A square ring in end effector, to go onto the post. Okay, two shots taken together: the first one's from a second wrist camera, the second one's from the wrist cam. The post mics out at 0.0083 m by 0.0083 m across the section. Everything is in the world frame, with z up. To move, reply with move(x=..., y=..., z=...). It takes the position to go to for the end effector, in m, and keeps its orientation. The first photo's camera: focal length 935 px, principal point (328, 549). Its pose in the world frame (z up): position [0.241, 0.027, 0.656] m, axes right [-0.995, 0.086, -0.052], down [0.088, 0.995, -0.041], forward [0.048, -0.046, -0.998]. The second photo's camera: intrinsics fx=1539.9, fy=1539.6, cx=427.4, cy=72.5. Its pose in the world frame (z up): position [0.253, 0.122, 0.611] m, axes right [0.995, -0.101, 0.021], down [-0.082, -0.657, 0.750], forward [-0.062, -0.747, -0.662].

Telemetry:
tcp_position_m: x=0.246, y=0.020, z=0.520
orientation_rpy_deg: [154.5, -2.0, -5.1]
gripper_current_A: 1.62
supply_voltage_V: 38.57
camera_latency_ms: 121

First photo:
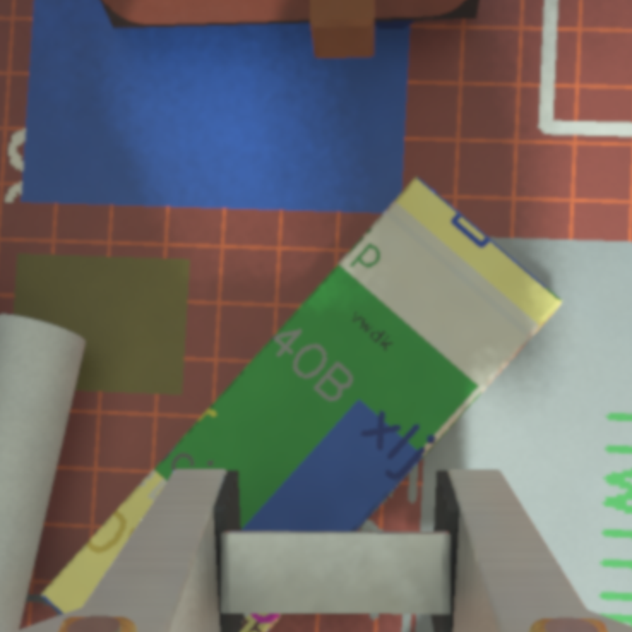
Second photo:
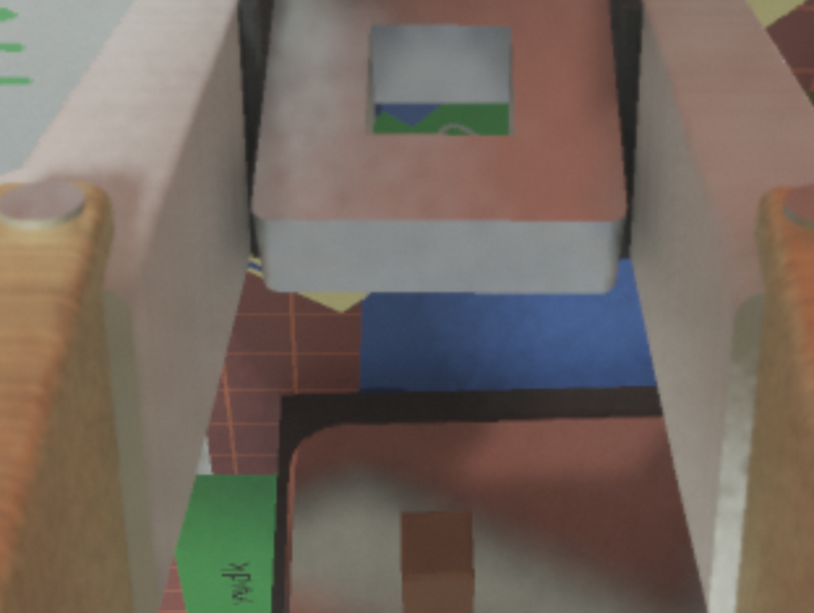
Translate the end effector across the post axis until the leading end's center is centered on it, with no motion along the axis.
move(x=0.245, y=0.020, z=0.525)
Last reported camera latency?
121 ms
